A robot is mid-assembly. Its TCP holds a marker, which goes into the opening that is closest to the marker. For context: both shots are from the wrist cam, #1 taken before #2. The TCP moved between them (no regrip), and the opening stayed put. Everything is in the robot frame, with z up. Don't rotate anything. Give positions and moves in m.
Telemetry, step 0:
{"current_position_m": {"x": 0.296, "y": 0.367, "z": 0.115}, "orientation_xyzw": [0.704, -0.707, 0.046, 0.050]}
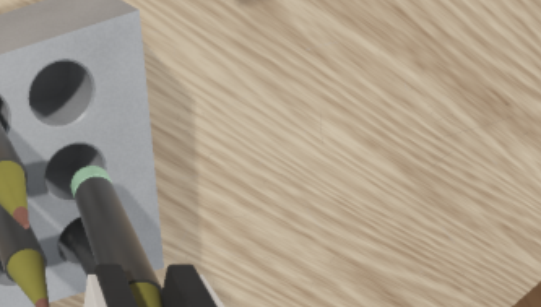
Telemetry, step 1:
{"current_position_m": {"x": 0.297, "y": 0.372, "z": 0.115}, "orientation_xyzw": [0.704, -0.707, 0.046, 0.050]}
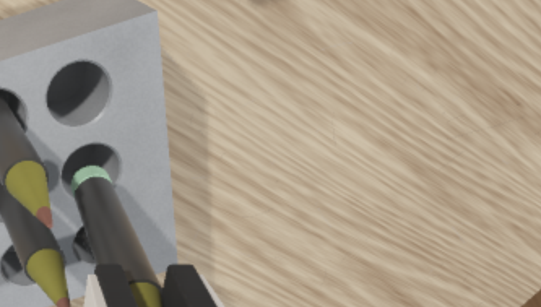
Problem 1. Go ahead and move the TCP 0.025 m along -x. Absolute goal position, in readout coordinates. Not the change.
{"x": 0.272, "y": 0.372, "z": 0.115}
